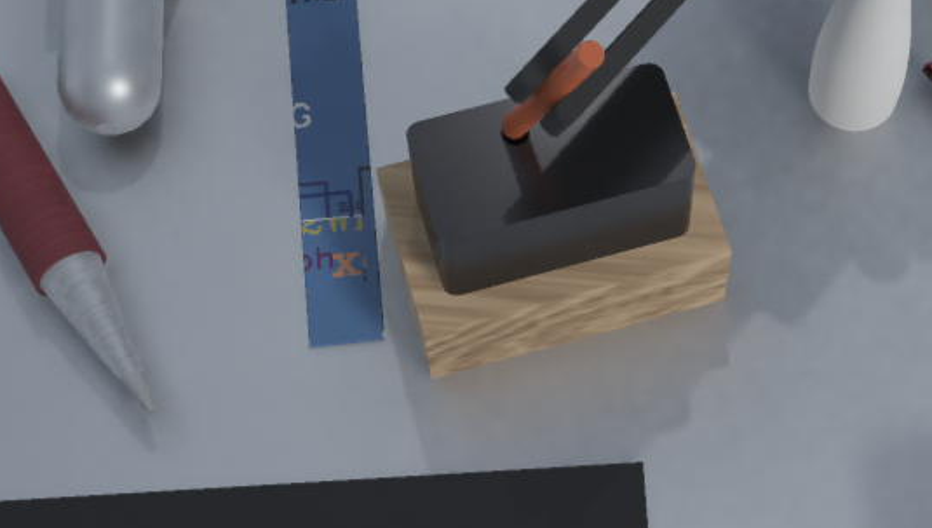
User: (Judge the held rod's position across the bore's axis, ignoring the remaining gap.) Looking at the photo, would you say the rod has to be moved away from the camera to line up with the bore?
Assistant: No
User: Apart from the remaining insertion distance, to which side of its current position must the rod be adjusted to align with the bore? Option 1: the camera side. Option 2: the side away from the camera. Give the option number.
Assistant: 1
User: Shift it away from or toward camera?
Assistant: Toward
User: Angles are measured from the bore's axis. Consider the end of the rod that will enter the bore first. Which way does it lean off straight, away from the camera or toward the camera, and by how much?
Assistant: Away from the camera, 14°
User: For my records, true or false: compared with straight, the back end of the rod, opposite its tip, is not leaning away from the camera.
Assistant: True
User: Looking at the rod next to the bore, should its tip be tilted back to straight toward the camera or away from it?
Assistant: Its tip should be tilted back toward the camera.
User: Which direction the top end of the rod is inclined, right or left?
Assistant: It is inclined to the right.
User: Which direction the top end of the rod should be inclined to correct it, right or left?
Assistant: It should be inclined to the left.
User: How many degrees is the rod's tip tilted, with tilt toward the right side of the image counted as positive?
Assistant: -16°
